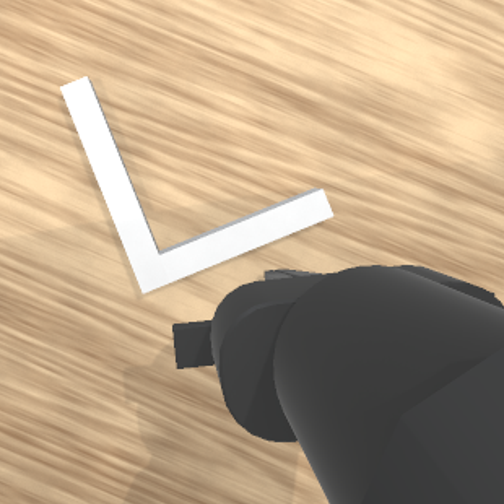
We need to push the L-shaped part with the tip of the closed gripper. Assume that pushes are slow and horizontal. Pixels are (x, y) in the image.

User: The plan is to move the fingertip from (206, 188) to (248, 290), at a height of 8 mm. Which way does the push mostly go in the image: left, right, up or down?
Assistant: down

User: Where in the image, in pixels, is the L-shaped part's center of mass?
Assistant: (172, 206)

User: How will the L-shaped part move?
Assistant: It slides, and turns clockwise by about 20° (seen from above).
